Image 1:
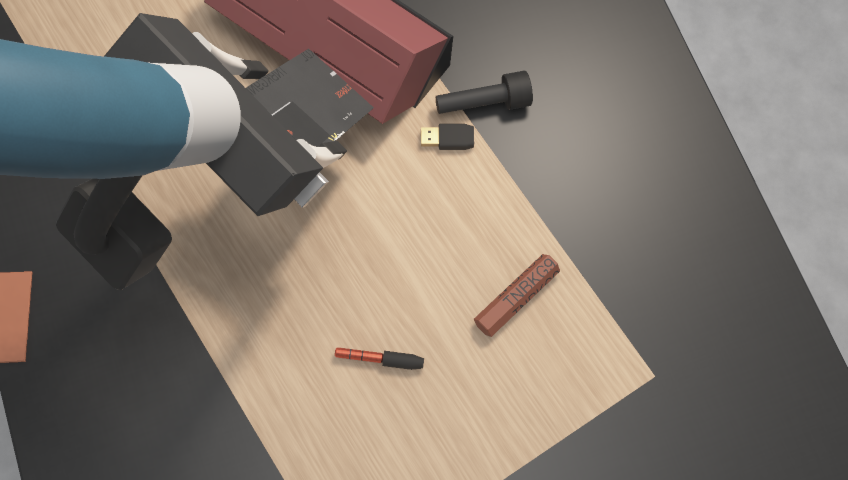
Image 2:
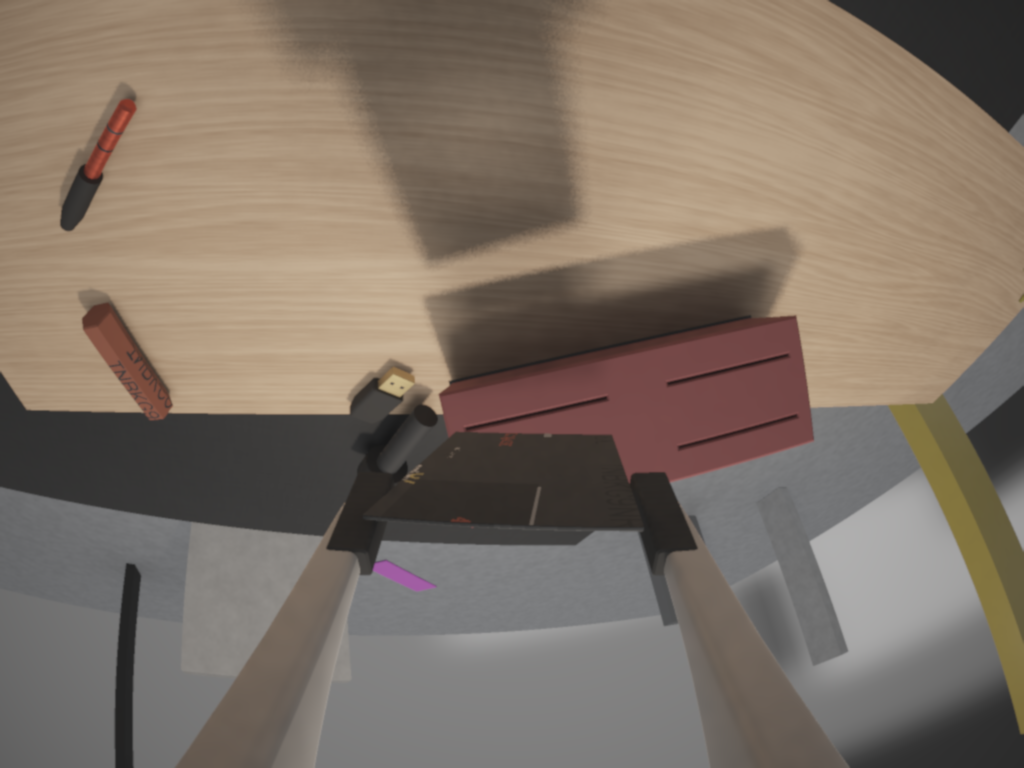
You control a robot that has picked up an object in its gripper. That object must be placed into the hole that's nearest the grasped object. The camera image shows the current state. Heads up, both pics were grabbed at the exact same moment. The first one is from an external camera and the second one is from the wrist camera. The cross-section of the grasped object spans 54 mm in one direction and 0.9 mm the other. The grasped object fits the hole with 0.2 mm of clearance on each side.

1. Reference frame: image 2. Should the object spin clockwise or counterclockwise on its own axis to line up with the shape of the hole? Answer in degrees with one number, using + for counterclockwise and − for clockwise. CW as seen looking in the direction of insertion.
+13

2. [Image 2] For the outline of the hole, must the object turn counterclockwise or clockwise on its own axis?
counterclockwise

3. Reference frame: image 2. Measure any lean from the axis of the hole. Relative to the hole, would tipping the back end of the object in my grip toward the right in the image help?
Yes

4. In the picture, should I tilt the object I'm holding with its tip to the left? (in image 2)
Yes

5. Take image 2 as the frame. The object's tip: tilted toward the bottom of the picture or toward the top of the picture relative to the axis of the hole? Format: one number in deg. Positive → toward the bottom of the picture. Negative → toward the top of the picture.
-1

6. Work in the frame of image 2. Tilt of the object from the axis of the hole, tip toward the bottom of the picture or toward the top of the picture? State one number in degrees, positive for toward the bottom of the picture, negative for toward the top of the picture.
-1

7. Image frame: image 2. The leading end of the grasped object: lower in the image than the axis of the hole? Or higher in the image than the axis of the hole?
lower
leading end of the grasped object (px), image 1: (341,78)
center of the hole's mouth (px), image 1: (347,75)
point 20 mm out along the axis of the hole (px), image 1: (331,83)
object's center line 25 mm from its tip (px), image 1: (324,90)
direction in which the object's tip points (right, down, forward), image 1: [0.33, -0.43, 0.84]
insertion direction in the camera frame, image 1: [0.42, -0.36, 0.83]
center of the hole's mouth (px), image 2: (536,413)
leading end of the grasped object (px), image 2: (533,434)
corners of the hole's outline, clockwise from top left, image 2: (467,426), (604,396), (605,400), (468,430)
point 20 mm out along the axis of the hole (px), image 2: (539,422)
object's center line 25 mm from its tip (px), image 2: (526,451)
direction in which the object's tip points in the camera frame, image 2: [0.11, -0.11, 0.99]
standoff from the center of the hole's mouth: 16.4 mm
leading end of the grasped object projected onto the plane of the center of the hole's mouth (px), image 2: (531,426)
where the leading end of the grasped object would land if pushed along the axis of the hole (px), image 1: (353,72)

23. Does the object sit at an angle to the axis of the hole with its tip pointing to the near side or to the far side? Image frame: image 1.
far side
